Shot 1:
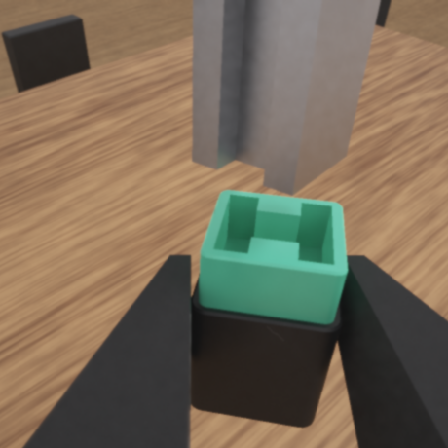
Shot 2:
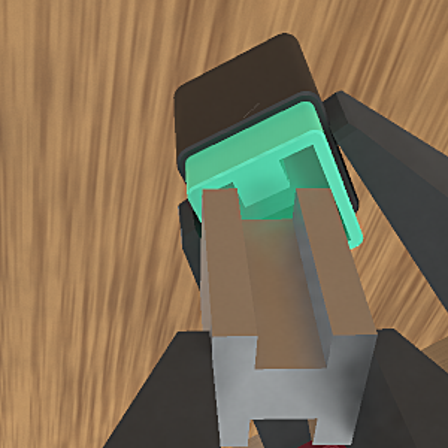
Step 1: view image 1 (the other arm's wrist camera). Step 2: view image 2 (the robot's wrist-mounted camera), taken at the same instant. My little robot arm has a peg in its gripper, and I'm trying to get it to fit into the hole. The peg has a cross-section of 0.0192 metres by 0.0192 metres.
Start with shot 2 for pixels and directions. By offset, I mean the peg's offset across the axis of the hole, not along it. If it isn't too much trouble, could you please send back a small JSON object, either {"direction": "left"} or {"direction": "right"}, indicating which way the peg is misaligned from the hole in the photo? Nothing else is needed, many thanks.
{"direction": "left"}
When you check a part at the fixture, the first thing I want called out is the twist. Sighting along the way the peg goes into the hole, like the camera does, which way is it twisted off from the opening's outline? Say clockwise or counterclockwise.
clockwise
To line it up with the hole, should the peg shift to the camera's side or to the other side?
the other side
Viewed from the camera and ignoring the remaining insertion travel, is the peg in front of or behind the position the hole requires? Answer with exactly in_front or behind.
in_front
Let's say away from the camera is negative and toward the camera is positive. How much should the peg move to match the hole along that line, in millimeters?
-3 mm
